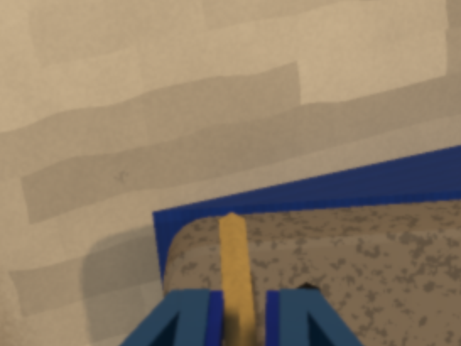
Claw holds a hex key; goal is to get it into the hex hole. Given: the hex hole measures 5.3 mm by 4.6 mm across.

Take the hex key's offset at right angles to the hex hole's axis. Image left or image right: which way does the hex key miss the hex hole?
Image left
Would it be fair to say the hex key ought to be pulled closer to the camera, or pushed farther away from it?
pushed
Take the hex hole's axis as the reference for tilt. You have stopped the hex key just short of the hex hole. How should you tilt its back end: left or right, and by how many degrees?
Left, 4°
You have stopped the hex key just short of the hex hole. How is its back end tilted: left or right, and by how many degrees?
Right, 4°
